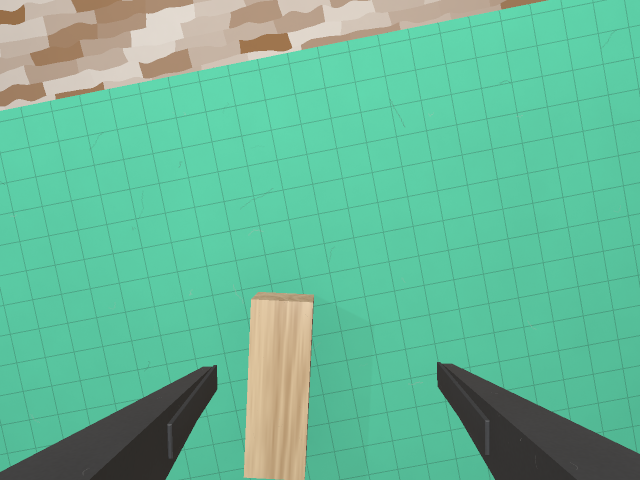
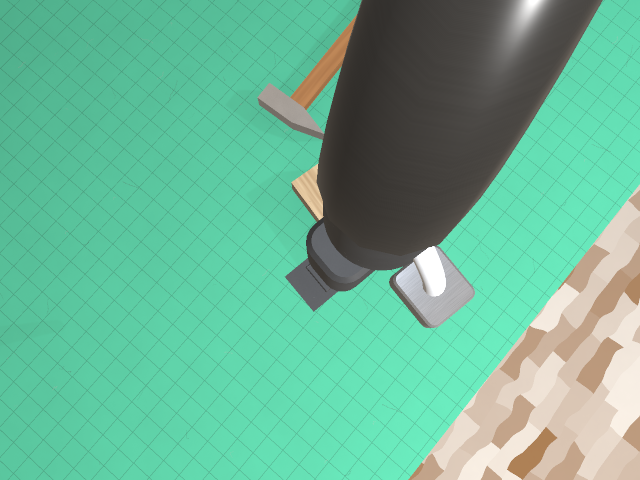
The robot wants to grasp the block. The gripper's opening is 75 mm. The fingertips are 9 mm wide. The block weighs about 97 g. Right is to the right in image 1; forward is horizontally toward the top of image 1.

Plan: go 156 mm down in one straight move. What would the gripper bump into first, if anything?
The block
